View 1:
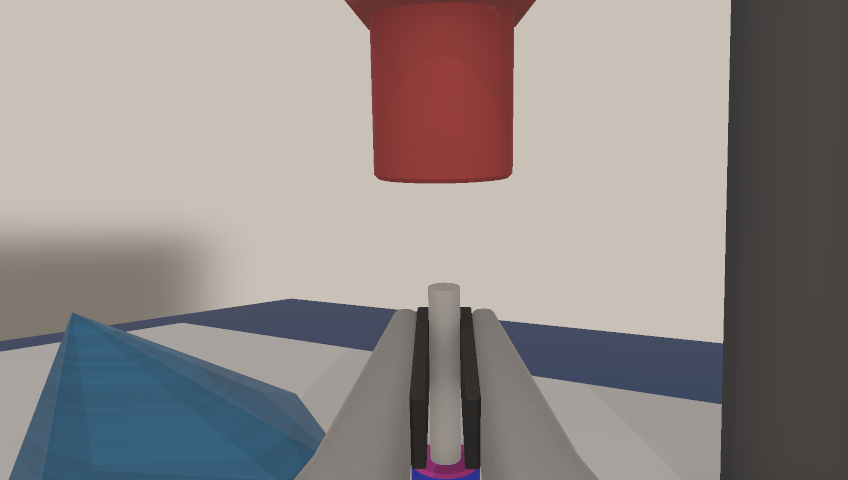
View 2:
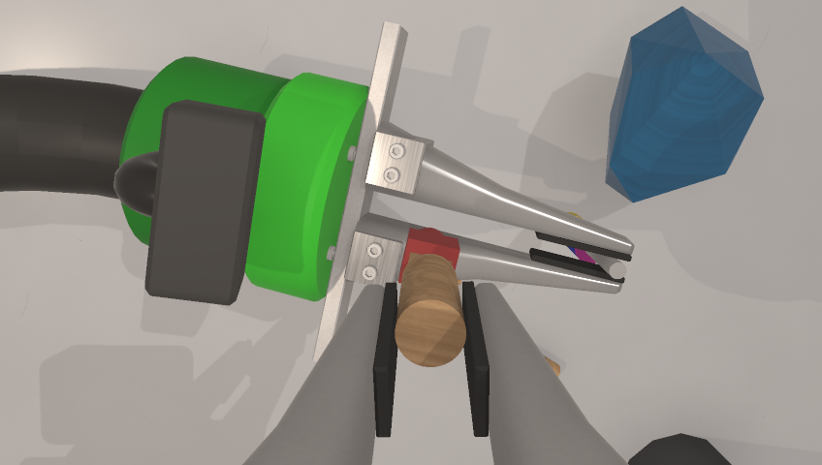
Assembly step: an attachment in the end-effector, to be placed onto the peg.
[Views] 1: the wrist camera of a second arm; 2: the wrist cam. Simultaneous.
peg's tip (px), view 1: (444, 286)
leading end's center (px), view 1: (443, 177)
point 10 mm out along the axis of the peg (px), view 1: (443, 230)
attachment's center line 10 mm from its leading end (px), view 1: (441, 33)
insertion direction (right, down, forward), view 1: [0.01, 0.98, 0.18]
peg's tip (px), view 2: (618, 270)
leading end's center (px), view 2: (428, 244)
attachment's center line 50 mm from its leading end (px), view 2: (429, 299)
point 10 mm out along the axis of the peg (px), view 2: (627, 279)
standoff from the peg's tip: 24.7 mm
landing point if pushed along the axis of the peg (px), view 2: (428, 227)

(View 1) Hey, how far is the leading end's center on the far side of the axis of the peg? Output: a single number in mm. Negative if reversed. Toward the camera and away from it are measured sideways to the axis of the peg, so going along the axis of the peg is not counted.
-63.0

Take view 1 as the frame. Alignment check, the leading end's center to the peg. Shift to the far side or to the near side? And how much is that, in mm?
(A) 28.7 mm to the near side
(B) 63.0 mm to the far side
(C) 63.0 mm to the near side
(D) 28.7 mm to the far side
B

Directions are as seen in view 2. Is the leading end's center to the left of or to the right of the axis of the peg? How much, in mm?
left, 61.4 mm

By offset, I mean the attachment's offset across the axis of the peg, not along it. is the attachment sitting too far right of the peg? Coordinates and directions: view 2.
no

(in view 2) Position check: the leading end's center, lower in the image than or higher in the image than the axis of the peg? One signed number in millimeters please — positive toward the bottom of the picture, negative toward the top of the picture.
-14.1

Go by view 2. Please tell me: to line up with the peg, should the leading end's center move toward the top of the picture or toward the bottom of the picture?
down
